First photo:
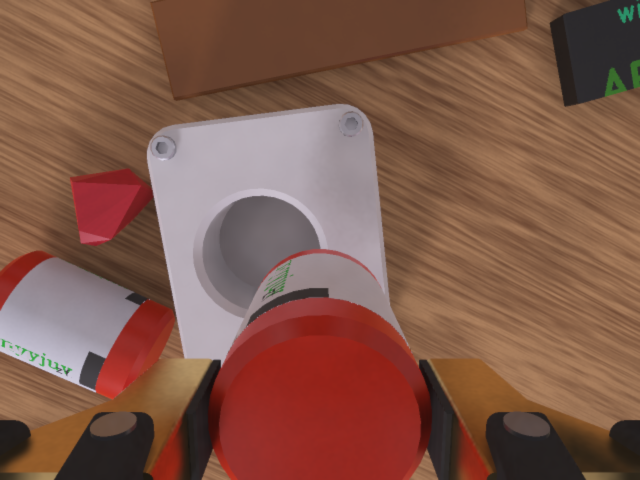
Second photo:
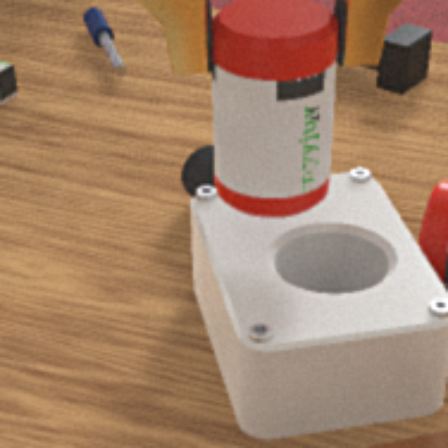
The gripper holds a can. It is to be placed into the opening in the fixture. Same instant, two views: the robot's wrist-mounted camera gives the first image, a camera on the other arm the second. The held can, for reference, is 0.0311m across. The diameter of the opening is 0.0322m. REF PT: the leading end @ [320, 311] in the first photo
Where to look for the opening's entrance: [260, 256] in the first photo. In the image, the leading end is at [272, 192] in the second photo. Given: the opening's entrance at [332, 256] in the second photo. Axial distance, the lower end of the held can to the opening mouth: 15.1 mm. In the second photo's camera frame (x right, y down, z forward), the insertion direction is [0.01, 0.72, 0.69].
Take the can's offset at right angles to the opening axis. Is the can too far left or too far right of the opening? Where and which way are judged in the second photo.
left
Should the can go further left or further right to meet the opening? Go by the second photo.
right
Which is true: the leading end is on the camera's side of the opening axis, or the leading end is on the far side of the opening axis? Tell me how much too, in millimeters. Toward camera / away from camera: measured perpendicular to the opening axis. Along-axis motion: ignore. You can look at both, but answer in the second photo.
far side, 7 mm
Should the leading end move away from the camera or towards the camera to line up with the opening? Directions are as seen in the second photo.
towards
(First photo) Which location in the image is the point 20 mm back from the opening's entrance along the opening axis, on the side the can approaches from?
[249, 275]
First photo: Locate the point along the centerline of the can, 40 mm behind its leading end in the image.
[320, 400]
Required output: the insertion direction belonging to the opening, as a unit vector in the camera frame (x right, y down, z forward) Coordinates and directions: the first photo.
[0.00, -0.18, 0.98]
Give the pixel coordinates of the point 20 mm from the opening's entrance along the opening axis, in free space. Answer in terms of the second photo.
[336, 191]
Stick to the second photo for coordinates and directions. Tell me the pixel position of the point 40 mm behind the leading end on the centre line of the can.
[274, 46]
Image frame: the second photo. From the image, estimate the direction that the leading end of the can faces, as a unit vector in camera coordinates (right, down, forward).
[0.01, 0.72, 0.69]
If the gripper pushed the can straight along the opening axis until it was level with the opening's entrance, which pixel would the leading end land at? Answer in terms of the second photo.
[271, 240]
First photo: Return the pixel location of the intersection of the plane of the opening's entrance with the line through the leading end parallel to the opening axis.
[320, 292]
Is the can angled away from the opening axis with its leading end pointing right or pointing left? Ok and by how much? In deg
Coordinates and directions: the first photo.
0°
